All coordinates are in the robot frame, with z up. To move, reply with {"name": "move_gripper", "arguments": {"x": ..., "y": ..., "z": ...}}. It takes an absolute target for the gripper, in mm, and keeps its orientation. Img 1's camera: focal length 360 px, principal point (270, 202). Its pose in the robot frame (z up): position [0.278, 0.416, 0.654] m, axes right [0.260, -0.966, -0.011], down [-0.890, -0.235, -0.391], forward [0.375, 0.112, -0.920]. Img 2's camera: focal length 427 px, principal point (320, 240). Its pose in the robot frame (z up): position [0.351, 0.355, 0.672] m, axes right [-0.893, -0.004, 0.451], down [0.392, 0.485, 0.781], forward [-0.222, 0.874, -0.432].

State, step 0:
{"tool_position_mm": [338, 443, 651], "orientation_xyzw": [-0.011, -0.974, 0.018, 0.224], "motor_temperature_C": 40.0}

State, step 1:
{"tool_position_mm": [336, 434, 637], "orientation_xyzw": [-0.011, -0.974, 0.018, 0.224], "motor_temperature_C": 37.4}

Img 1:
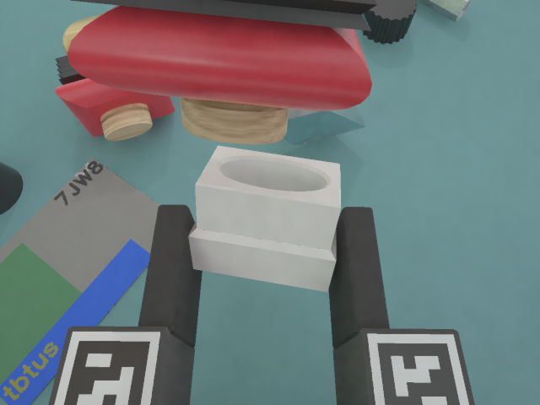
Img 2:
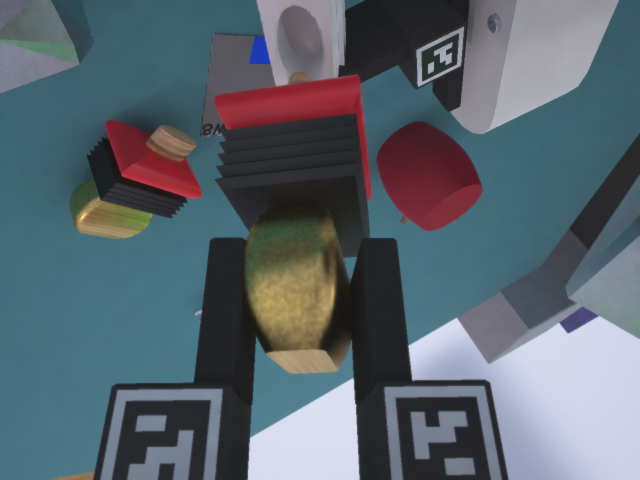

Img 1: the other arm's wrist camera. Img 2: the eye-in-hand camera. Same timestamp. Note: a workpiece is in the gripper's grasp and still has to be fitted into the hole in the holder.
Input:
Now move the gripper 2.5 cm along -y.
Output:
{"name": "move_gripper", "arguments": {"x": 336, "y": 409, "z": 637}}
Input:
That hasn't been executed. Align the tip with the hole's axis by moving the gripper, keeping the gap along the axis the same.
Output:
{"name": "move_gripper", "arguments": {"x": 338, "y": 426, "z": 636}}
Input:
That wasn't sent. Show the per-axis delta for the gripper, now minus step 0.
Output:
[-2, -9, -14]
